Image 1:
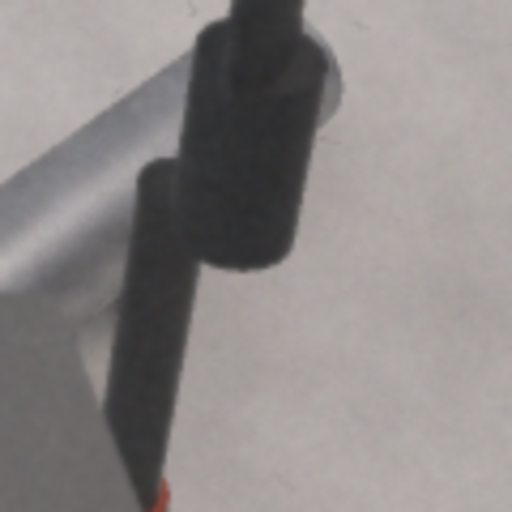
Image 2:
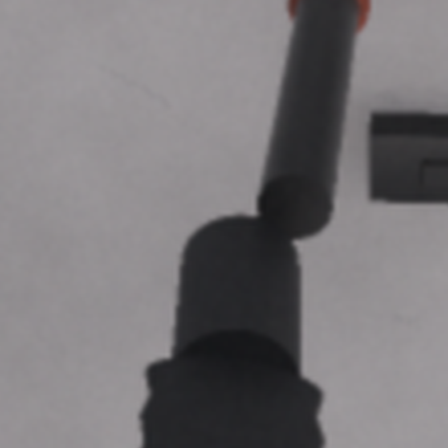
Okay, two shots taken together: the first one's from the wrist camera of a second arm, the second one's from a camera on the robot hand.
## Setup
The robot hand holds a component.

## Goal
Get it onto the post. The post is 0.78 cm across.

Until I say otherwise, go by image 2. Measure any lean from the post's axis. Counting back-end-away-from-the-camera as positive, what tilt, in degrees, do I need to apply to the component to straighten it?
1.8 degrees
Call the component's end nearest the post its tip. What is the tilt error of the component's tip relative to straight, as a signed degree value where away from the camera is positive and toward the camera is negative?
+1.8°
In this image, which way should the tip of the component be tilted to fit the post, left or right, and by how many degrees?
Right, 5.0 degrees
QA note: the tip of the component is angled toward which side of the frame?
Left
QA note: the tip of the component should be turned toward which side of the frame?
Right
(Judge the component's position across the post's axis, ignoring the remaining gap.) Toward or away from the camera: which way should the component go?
Toward the camera
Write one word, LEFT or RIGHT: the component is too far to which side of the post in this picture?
LEFT
